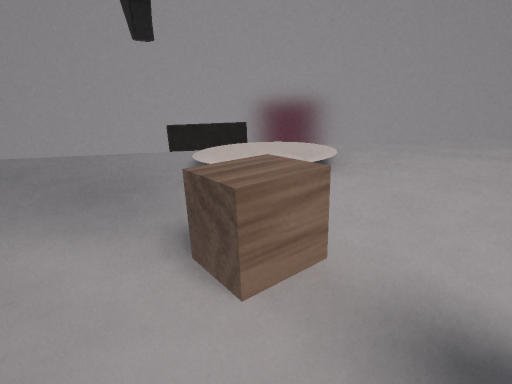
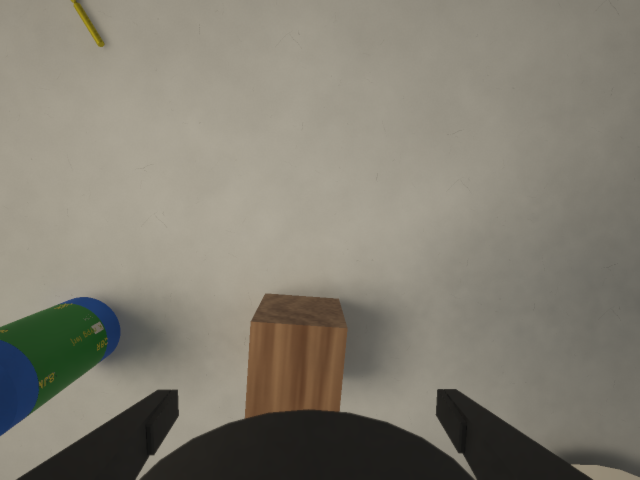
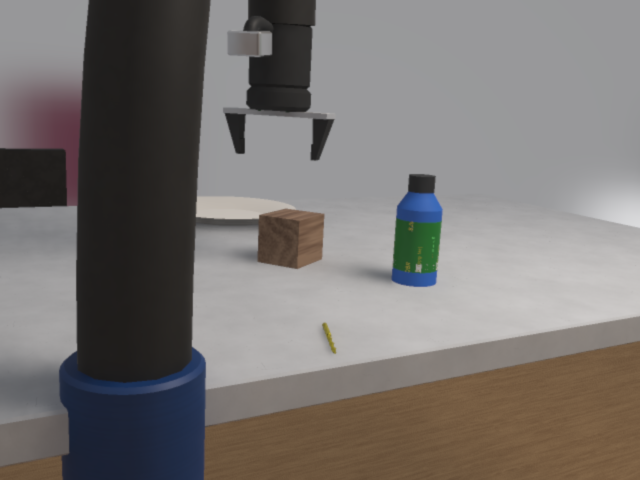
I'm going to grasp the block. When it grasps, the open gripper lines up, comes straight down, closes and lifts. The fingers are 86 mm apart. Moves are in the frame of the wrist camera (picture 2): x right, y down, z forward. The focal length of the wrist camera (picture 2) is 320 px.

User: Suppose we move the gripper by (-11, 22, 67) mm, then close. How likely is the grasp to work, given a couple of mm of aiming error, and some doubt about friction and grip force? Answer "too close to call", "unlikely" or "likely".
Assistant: unlikely
